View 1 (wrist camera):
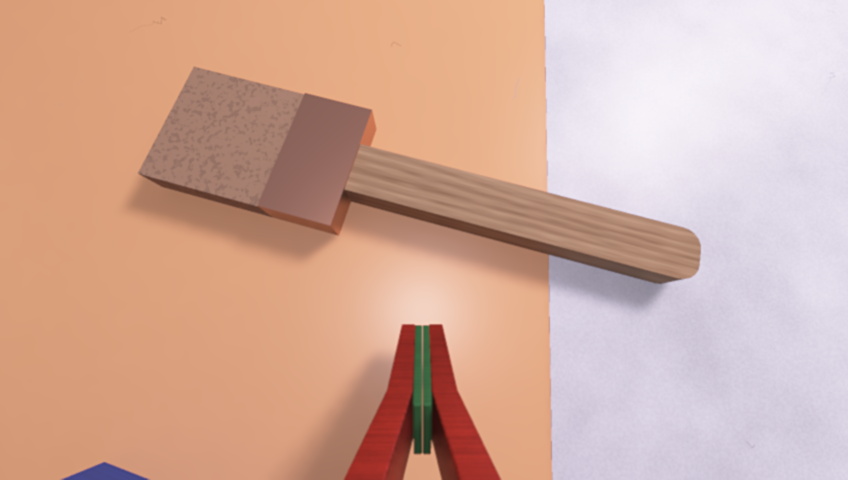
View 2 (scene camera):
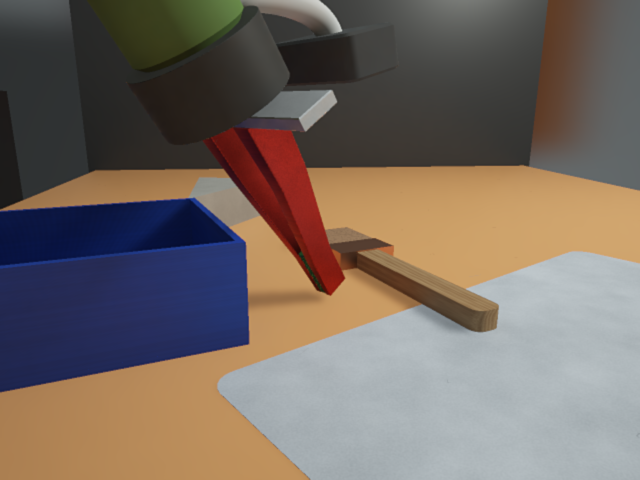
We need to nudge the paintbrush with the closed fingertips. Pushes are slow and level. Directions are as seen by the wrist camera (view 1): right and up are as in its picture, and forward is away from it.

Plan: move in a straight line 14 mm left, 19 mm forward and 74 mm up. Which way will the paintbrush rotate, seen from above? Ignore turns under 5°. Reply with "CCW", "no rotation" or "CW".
CCW
